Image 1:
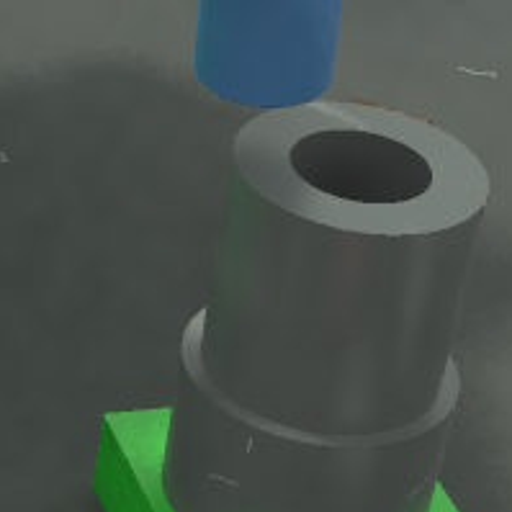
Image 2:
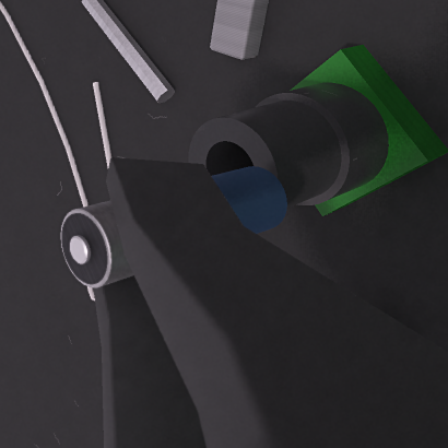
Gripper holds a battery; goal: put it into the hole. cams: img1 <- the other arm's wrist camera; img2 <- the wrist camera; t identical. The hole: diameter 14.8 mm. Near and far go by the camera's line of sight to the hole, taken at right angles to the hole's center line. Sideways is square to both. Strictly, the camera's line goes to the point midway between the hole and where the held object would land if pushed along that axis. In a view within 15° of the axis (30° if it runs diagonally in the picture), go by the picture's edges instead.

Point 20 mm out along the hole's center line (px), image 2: [170, 190]
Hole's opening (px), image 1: [361, 165]
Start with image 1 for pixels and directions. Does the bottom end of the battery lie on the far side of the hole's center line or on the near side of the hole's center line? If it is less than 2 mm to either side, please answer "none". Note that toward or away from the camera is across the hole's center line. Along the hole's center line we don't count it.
Far side
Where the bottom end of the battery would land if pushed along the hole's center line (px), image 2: [275, 191]
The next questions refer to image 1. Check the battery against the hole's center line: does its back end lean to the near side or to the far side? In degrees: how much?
Near side, 3.9 deg
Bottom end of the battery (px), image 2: [258, 197]
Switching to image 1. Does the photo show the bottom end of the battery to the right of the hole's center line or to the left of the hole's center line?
Left
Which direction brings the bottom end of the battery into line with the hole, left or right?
Right
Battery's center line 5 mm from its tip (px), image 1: [267, 29]
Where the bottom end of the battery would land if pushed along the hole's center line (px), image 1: [254, 122]
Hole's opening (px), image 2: [229, 170]
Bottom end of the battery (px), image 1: [262, 73]
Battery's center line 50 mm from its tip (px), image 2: [82, 248]
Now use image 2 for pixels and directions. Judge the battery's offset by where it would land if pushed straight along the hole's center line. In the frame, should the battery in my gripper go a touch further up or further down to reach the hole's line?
up
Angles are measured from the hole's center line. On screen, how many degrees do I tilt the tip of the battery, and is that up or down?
3.1°, up
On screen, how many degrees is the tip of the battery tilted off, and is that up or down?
3.1°, down
